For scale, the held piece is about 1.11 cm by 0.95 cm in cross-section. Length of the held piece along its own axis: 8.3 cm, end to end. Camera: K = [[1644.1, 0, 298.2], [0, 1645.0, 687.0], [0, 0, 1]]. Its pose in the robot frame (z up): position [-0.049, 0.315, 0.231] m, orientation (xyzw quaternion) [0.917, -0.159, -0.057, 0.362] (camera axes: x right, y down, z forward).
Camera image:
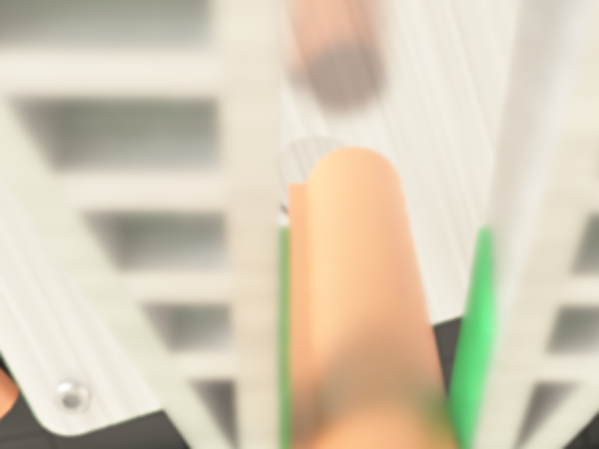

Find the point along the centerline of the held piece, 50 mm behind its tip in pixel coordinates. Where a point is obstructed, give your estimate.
[377, 402]

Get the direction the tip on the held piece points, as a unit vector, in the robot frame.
[-0.05, -0.17, -0.98]

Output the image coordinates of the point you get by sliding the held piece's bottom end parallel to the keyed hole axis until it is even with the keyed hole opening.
[349, 134]

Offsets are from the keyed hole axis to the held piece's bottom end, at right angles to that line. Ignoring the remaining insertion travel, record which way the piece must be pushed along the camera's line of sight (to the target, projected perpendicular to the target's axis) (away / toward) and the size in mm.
Away, 4.8 mm

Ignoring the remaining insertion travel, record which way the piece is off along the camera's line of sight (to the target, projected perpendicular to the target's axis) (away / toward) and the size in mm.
Toward, 4.8 mm

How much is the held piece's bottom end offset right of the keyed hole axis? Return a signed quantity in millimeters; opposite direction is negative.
3.7

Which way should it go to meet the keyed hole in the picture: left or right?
Left

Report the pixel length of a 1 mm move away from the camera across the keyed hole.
9.0

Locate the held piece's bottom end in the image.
[353, 196]

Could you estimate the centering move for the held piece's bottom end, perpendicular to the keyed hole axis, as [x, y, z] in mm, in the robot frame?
[-4.8, -3.7, 0.0]

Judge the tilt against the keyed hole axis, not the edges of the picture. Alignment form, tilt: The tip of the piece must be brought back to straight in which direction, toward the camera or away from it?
The tip must be brought back 10.2° toward the camera.

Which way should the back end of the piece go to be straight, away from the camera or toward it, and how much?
Away from the camera, 10.2 degrees.

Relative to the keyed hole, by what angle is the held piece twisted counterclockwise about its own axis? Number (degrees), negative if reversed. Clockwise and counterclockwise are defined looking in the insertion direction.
-20.0

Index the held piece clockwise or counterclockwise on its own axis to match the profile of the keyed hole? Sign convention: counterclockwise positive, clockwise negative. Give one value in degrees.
20.0

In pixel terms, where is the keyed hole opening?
[316, 181]

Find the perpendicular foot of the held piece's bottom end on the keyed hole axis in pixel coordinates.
[318, 245]

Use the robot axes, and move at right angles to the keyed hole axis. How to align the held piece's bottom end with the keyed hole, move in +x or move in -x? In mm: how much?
-x, 4.8 mm
